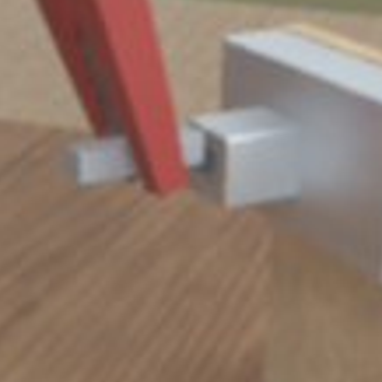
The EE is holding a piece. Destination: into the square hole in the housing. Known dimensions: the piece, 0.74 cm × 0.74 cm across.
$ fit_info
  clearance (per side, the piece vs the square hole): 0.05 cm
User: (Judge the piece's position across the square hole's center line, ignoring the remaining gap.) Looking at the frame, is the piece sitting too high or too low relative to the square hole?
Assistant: Too high
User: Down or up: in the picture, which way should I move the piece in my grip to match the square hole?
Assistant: down
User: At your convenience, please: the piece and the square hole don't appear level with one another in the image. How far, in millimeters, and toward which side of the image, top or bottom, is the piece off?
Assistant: Toward the top, 5 mm
